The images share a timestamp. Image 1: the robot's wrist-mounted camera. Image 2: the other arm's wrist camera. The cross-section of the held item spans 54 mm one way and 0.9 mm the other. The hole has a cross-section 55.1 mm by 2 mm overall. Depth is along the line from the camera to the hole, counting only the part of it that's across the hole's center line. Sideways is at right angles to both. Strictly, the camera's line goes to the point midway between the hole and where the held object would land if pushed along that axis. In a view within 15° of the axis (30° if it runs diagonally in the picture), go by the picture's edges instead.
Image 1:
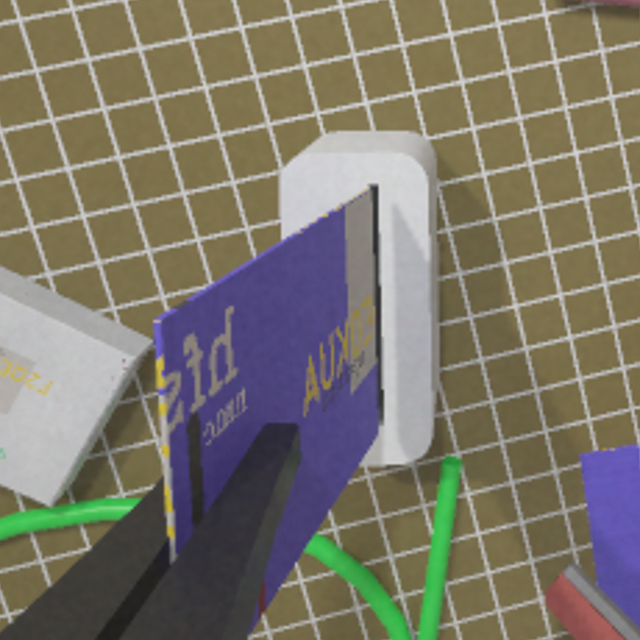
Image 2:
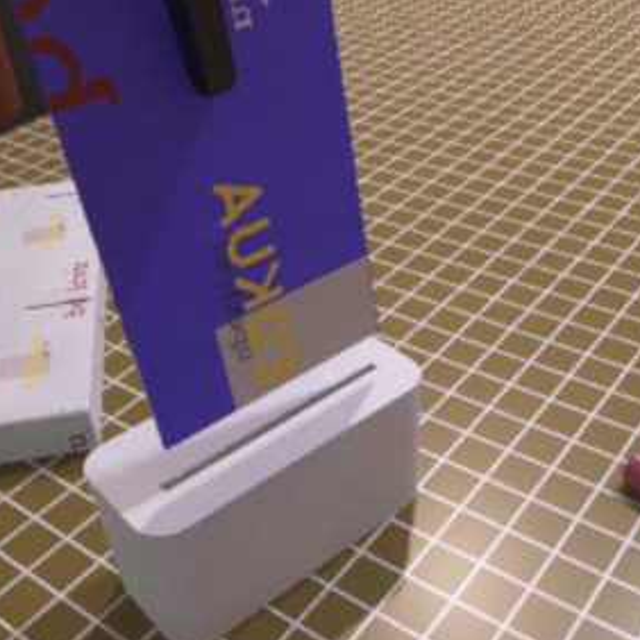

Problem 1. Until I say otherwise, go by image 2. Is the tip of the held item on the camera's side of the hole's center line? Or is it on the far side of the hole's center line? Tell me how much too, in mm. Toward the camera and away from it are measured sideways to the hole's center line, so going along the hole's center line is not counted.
Far side, 1 mm

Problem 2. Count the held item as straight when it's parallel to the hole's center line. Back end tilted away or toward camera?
away

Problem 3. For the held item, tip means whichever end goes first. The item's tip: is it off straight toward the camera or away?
Toward, by 8°.

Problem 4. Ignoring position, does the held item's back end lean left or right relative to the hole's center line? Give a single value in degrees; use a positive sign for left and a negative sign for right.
5

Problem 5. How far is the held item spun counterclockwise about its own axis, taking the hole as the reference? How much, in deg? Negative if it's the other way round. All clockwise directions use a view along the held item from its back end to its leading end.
0

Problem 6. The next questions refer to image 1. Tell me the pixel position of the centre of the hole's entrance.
(376, 308)

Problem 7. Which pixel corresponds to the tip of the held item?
(373, 313)

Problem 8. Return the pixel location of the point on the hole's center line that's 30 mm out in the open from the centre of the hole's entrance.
(358, 357)

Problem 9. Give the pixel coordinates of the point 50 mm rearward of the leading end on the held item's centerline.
(283, 411)

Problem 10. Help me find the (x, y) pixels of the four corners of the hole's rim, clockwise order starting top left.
(368, 186), (377, 186), (384, 424), (375, 424)

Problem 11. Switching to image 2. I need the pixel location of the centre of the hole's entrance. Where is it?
(276, 422)

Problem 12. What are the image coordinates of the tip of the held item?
(279, 386)

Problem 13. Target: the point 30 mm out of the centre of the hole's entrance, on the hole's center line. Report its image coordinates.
(260, 298)

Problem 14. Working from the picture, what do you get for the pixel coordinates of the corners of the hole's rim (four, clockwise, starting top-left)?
(162, 484), (369, 363), (375, 367), (167, 489)

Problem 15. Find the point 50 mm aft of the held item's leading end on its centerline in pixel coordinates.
(221, 133)

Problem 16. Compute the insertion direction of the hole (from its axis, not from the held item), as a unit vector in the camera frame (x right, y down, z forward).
[0.06, 0.74, 0.67]

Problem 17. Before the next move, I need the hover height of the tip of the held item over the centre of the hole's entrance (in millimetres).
9 mm

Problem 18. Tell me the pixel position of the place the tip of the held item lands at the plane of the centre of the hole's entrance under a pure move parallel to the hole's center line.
(283, 419)

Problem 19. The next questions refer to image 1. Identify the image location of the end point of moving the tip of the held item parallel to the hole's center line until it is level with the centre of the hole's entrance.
(377, 301)

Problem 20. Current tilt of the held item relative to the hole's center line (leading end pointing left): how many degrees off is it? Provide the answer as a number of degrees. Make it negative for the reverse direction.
-9

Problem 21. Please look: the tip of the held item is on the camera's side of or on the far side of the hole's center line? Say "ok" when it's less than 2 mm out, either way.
ok
